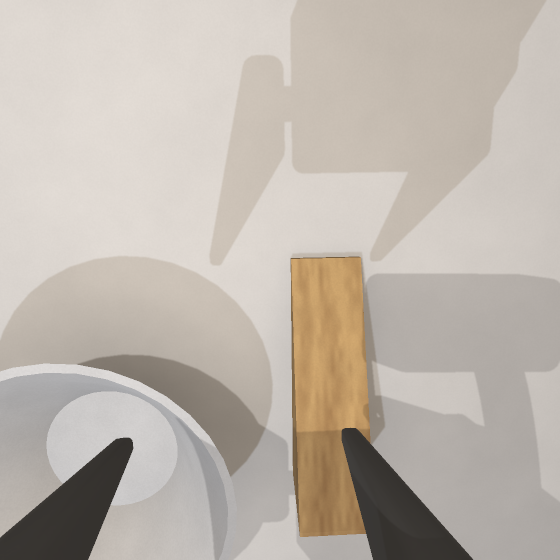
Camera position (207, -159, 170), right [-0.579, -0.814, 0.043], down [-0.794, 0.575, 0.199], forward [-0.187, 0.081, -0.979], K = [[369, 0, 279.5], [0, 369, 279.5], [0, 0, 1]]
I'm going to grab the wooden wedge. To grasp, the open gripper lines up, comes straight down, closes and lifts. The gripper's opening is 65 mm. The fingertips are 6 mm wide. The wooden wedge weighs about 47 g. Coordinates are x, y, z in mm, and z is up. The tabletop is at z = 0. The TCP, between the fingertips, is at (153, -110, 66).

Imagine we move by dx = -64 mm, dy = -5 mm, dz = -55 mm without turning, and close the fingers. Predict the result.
It's held firmly, and lifts cleanly.
